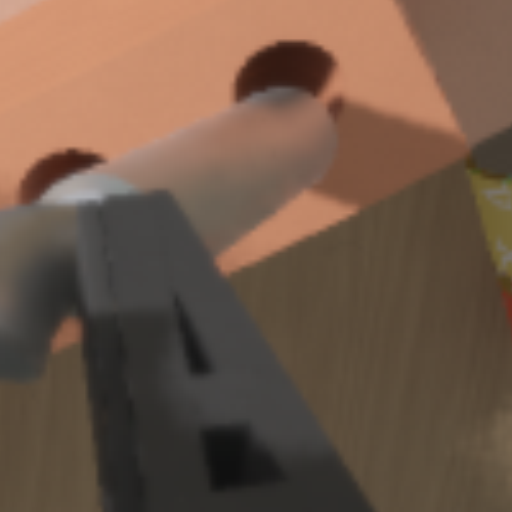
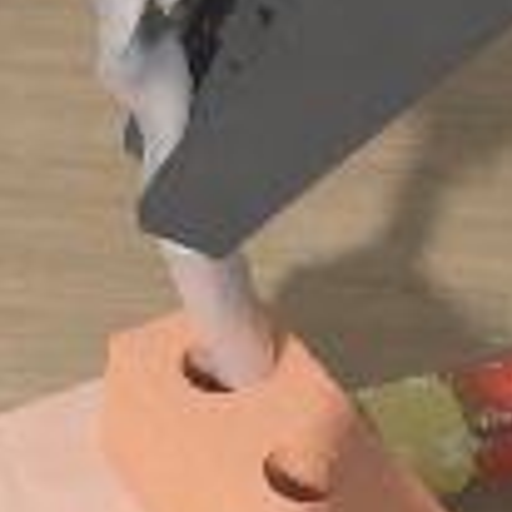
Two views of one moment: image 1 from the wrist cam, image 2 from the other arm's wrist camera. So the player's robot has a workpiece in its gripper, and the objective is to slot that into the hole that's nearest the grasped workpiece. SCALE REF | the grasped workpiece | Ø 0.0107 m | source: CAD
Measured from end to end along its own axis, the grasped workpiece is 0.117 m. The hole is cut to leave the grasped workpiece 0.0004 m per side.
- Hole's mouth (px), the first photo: (289, 93)
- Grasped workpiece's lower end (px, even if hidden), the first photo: (287, 138)
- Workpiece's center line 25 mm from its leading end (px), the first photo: (212, 183)
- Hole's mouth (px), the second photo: (215, 366)
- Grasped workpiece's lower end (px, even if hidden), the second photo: (241, 360)
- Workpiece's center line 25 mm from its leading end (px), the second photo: (220, 298)
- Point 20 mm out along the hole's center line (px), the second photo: (229, 280)
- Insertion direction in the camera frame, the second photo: [0.02, 0.72, 0.69]
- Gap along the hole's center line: 2 mm
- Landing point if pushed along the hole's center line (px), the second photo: (240, 368)
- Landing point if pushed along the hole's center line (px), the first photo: (285, 130)

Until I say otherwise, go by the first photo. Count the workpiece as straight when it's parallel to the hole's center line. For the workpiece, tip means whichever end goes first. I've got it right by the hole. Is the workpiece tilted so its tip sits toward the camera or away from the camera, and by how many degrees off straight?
Tip away from the camera, 20°

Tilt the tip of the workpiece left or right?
Left

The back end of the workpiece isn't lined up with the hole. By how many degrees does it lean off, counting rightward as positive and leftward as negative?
-16°

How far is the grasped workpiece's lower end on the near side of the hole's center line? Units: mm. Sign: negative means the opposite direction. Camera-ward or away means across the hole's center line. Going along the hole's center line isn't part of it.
-4

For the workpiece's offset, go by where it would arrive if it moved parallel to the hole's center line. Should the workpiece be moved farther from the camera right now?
No

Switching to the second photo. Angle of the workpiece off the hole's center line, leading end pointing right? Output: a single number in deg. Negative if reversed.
11

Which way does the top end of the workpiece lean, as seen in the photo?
Left
